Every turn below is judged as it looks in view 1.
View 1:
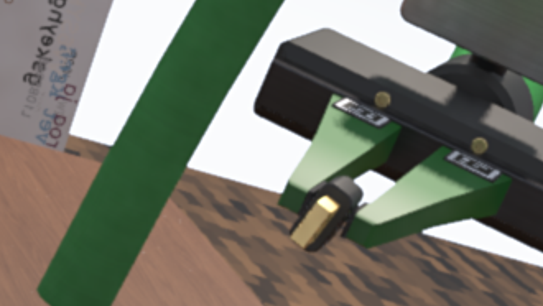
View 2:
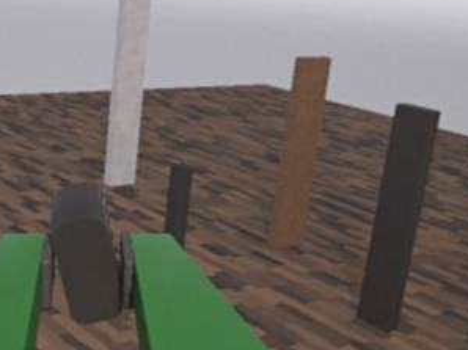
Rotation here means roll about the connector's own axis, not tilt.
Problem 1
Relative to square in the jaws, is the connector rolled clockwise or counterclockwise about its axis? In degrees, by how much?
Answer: 13 deg clockwise
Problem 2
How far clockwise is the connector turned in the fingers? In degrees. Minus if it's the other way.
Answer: +13
